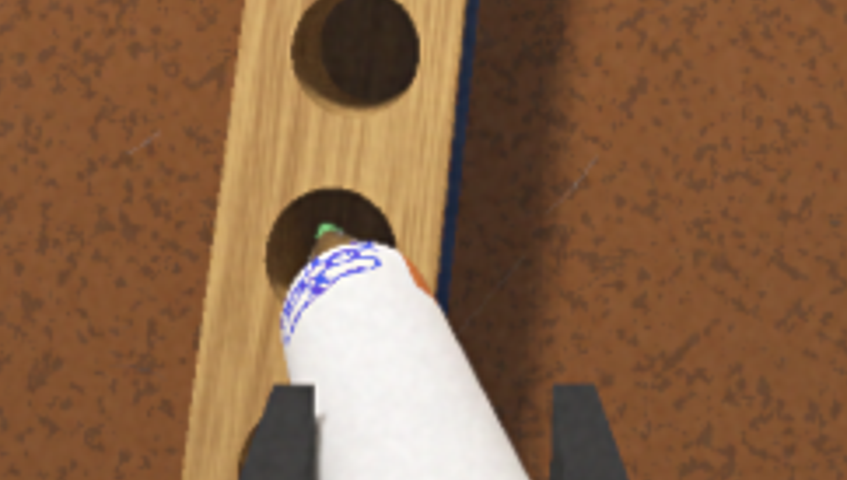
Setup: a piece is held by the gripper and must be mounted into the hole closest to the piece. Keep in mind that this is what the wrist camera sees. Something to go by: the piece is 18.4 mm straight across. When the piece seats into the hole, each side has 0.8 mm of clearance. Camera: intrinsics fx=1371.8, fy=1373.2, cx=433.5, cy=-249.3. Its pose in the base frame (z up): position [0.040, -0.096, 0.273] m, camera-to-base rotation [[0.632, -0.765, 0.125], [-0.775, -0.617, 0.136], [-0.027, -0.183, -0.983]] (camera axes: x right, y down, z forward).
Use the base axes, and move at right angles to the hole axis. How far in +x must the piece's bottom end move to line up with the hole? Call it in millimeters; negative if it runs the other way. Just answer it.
-3.9

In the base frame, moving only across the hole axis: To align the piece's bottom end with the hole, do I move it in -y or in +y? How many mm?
3.2 mm -y

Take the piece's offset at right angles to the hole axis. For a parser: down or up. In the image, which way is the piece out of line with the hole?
up

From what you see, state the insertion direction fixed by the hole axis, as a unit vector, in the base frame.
[0.00, 0.00, -1.00]

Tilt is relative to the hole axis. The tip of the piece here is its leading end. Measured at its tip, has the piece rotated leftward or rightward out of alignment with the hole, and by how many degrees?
Leftward, 12°

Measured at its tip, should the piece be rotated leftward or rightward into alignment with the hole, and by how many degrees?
Rightward, 12°

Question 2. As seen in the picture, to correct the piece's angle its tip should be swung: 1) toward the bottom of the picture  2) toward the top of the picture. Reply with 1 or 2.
1

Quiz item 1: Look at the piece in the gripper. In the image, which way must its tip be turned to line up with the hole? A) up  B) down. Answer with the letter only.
B

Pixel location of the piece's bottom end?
(326, 230)

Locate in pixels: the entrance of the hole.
(331, 256)

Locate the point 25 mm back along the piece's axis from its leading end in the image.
(348, 292)

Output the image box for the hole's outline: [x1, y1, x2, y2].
[265, 187, 398, 327]

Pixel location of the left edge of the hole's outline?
(265, 256)

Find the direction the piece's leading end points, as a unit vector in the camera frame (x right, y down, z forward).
[-0.19, 0.03, 0.98]

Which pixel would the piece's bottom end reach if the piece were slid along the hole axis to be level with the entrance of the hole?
(332, 221)
